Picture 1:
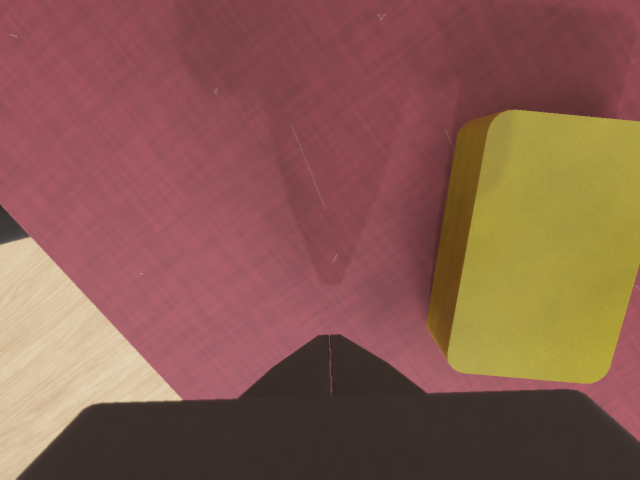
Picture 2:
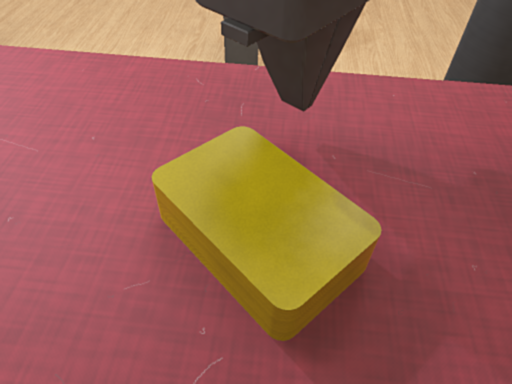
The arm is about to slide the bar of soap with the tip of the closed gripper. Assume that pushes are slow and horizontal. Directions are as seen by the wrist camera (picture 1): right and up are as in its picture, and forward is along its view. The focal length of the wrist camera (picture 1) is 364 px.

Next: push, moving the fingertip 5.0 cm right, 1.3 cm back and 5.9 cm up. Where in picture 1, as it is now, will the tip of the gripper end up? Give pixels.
(485, 184)

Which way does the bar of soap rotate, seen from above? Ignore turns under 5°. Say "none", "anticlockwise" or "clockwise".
clockwise

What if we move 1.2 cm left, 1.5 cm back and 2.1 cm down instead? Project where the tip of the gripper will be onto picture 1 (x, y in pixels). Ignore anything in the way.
(293, 432)

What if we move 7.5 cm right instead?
(538, 353)

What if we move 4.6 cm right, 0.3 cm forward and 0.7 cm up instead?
(456, 333)

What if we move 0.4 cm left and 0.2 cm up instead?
(319, 346)

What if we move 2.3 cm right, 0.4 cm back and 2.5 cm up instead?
(395, 285)

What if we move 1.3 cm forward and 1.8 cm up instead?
(329, 297)
